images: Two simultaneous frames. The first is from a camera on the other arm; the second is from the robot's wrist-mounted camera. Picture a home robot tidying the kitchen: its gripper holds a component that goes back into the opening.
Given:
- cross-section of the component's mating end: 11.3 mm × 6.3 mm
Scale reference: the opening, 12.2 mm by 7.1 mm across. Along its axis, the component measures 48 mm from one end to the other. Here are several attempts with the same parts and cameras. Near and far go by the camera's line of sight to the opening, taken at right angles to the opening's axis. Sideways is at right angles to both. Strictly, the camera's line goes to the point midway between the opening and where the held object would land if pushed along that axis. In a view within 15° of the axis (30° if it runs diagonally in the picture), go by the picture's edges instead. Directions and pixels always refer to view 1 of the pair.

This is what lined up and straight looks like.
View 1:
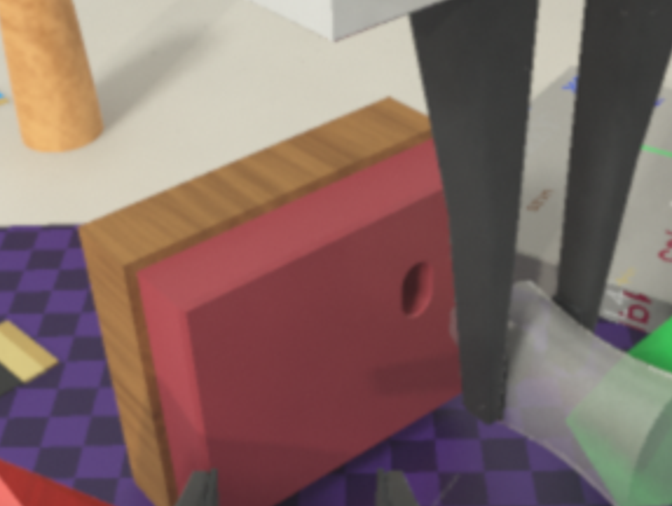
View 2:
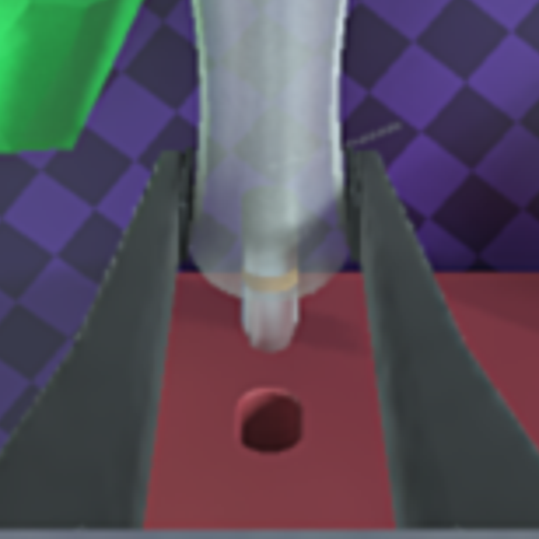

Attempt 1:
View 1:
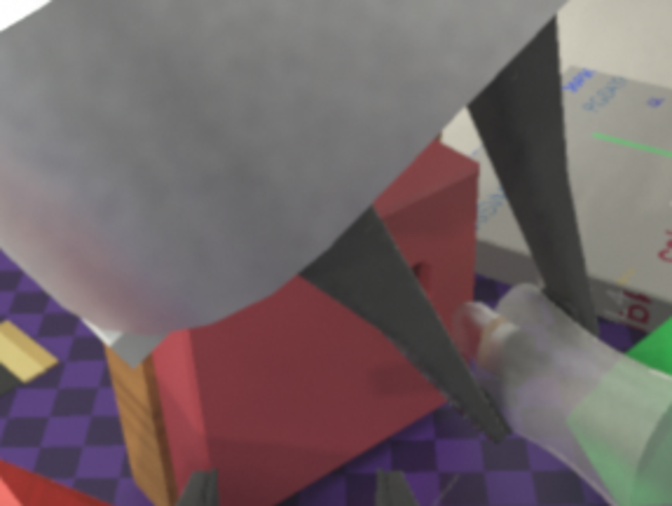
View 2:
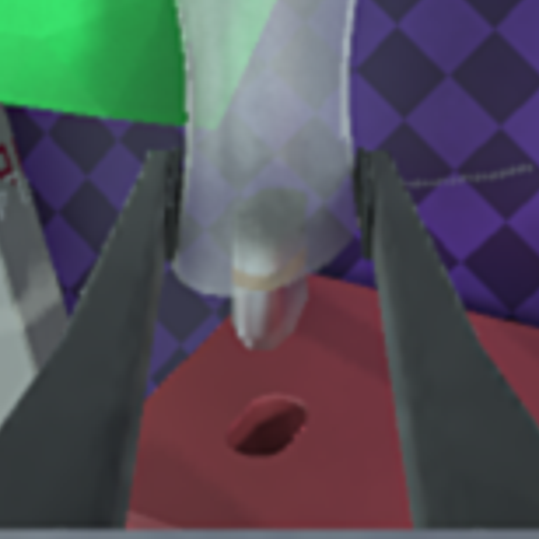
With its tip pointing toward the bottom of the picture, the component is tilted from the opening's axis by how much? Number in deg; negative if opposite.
0
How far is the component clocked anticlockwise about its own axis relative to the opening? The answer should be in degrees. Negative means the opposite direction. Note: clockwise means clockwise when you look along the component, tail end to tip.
0
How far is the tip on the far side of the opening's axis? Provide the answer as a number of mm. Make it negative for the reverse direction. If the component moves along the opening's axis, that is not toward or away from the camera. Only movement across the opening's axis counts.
0.3
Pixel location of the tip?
(460, 320)
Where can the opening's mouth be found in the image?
(417, 290)
